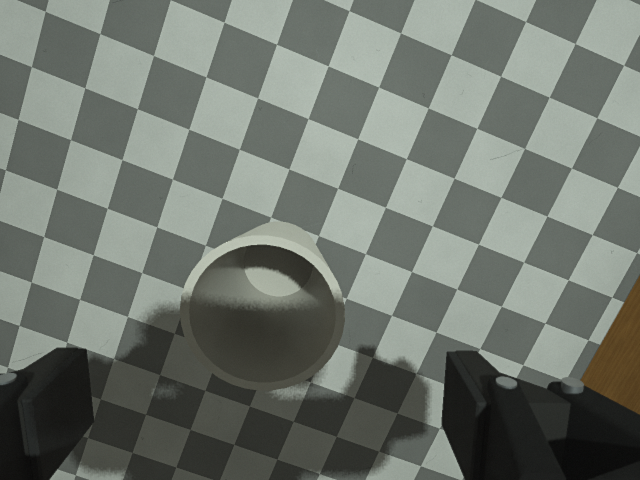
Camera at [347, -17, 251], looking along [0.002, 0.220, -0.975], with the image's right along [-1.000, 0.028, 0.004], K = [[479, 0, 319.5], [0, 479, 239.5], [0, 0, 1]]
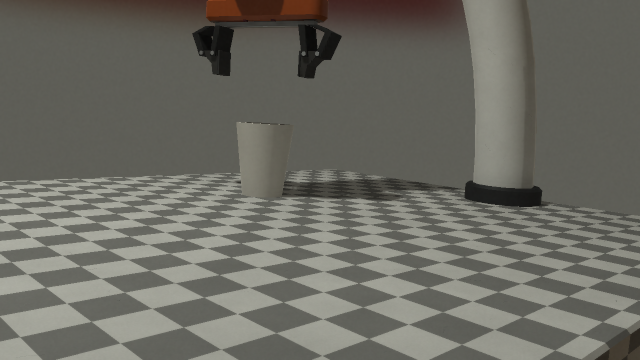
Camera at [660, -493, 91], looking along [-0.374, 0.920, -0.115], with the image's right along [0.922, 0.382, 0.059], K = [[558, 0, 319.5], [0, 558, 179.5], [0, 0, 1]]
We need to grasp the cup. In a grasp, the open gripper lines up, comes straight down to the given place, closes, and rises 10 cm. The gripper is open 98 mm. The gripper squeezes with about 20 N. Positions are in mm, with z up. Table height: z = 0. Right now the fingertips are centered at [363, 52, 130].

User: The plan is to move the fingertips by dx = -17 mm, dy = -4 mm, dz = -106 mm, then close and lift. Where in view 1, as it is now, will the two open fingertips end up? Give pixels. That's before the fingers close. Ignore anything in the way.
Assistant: [223, 266] and [422, 267]

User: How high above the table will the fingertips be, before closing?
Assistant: 23 mm

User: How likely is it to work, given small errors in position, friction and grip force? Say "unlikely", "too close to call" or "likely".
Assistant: unlikely

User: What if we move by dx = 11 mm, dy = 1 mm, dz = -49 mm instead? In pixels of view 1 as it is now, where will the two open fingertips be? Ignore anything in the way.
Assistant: [122, 320] and [381, 322]

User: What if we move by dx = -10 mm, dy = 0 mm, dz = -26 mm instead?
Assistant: [156, 344] and [452, 346]
